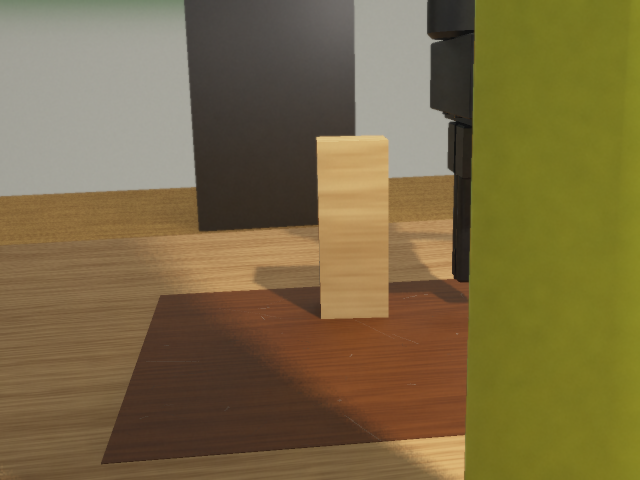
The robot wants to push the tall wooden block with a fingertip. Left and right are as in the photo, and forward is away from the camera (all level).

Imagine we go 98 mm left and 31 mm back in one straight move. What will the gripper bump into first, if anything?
The tall wooden block
